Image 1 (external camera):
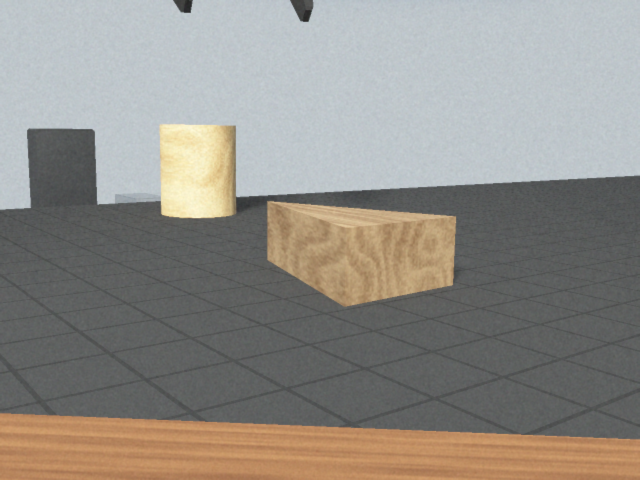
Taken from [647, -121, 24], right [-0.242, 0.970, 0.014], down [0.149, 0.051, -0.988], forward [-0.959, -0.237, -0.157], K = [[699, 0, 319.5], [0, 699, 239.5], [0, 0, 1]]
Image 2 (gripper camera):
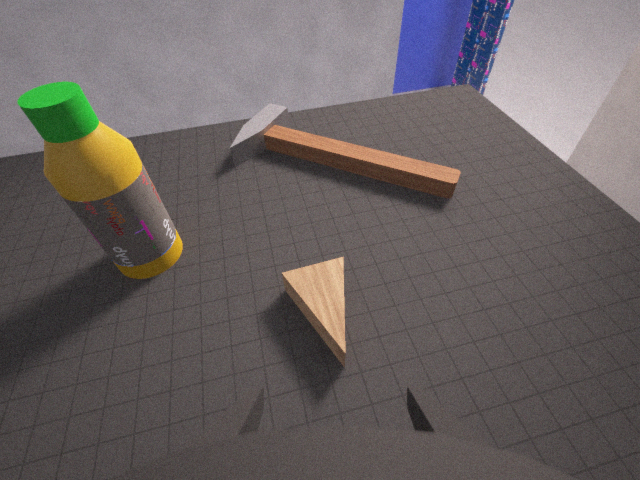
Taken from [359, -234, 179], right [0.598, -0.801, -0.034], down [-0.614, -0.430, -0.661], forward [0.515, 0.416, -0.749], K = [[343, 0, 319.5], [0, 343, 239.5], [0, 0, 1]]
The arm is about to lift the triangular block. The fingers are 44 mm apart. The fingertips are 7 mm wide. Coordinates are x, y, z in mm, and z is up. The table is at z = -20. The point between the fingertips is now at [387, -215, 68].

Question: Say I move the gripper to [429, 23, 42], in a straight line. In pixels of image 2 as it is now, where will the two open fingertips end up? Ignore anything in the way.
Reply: [67, 153] and [128, 151]

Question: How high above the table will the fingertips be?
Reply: 62 mm

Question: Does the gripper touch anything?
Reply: Yes

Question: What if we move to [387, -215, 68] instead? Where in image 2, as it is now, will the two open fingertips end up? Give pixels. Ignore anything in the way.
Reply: [264, 395] and [407, 395]
